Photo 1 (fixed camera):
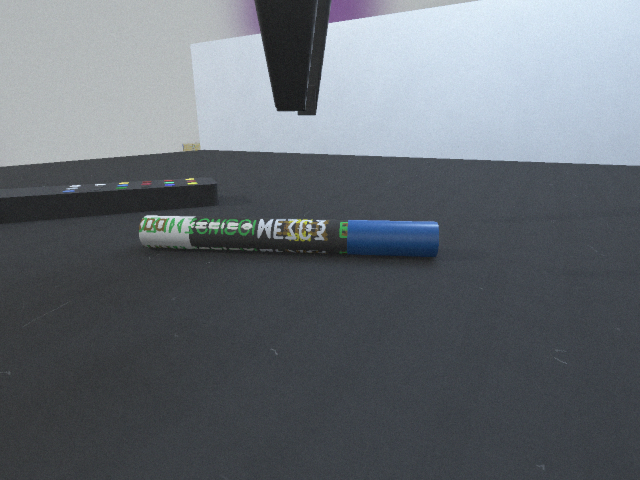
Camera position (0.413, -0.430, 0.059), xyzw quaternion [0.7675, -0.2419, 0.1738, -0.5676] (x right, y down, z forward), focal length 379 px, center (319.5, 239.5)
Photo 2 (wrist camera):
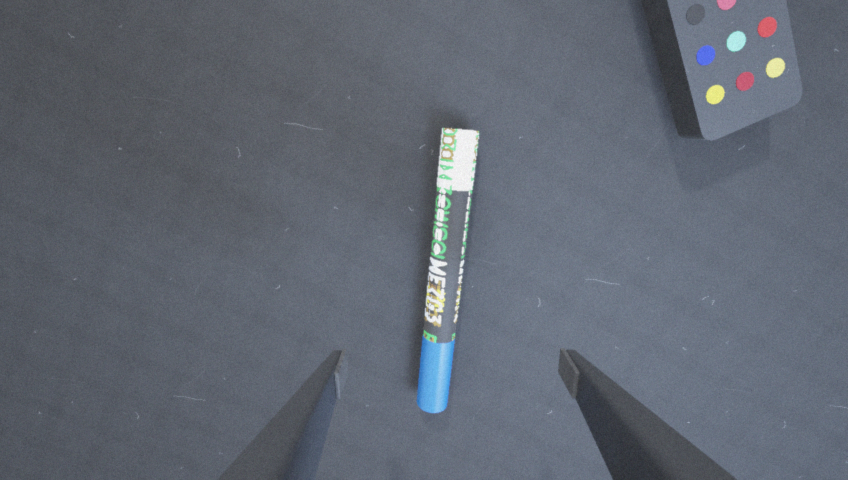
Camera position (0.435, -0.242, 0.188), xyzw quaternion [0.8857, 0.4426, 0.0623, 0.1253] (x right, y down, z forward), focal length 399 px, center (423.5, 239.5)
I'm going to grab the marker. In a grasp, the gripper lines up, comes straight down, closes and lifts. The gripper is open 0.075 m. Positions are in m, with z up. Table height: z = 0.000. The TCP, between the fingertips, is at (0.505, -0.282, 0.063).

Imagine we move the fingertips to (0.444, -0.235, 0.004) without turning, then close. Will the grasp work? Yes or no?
Yes

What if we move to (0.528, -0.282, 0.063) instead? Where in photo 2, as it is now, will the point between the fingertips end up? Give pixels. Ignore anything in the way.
(489, 403)

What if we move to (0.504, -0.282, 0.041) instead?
(447, 325)

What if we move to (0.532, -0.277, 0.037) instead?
(495, 364)

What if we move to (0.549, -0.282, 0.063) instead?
(521, 441)

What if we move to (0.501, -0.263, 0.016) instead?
(473, 273)

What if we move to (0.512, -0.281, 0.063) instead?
(466, 372)

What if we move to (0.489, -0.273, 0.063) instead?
(445, 312)

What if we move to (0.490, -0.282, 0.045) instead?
(427, 306)
